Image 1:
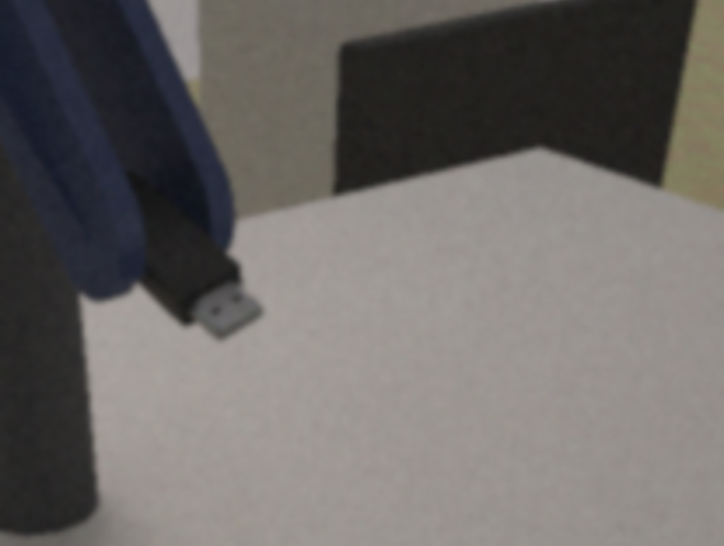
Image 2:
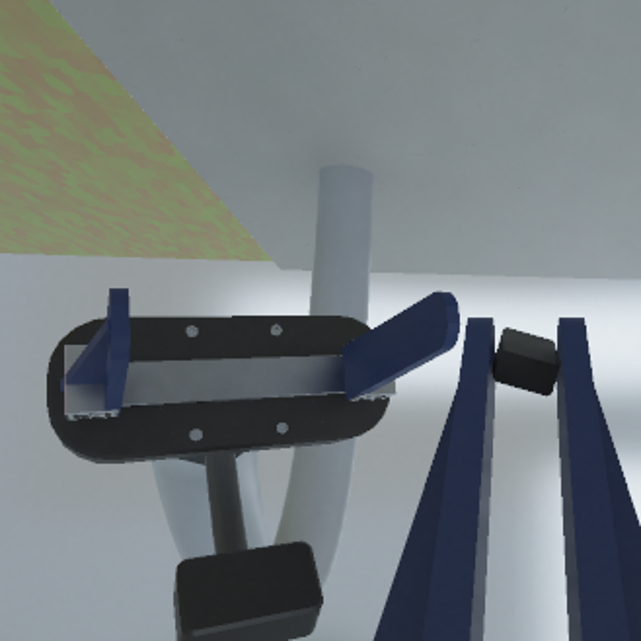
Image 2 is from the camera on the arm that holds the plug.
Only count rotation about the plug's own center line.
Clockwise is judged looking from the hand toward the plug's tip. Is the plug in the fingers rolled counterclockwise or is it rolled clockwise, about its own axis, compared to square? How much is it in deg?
Clockwise, 16 degrees
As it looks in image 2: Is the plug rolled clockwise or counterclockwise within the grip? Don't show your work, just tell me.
Clockwise
